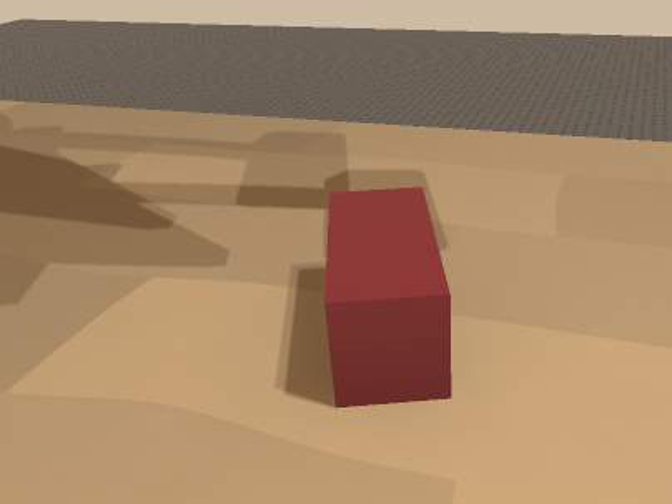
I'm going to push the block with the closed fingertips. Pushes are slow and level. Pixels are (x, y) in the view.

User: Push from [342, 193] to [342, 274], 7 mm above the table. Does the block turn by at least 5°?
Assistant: Yes.
